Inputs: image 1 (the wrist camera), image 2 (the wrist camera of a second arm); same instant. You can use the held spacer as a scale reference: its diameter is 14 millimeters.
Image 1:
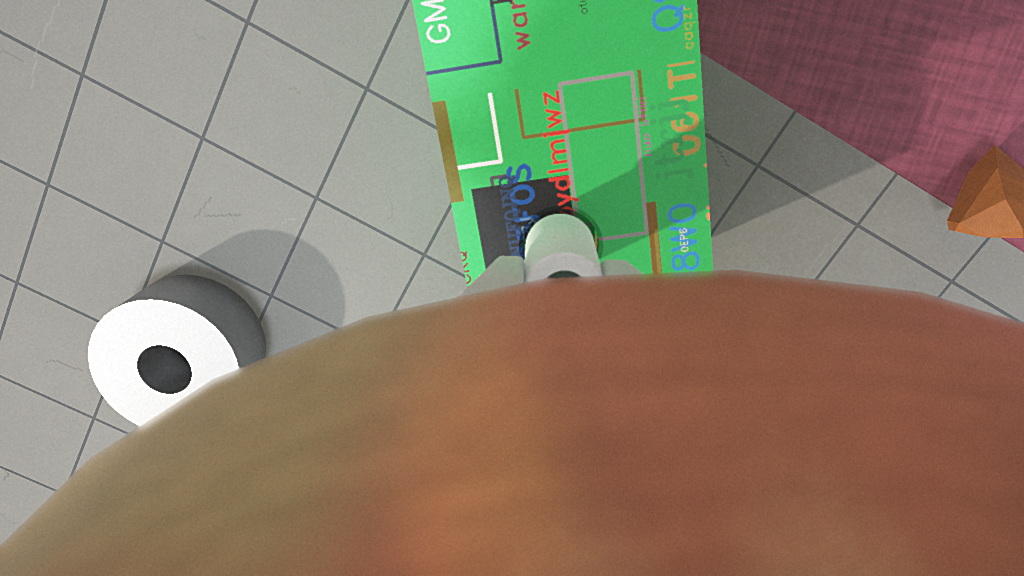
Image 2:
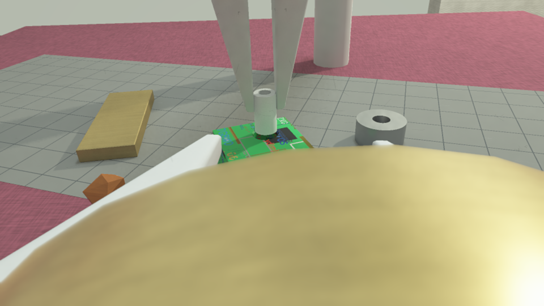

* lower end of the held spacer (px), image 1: (559, 247)
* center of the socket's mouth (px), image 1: (560, 246)
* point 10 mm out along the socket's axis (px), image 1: (562, 262)
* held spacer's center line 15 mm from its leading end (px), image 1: (562, 271)
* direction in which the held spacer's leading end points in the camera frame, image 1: [0.03, -0.35, 0.94]
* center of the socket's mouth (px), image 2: (265, 133)
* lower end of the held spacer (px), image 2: (266, 130)
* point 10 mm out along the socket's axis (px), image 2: (264, 119)
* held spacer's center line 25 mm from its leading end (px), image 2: (264, 93)
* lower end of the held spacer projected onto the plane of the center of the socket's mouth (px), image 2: (266, 134)
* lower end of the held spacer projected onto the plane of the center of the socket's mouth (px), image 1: (559, 242)
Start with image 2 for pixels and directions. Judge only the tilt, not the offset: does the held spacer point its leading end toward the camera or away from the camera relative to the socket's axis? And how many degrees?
0 degrees
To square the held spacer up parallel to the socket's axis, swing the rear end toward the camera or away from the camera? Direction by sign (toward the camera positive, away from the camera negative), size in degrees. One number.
0
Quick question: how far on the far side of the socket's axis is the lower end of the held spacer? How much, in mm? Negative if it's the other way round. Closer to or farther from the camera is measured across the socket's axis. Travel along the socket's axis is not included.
-0.7
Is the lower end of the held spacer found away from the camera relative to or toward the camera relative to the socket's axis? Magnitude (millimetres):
toward, 0.7 mm
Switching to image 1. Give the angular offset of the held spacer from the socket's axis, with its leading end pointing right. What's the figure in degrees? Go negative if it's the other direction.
0
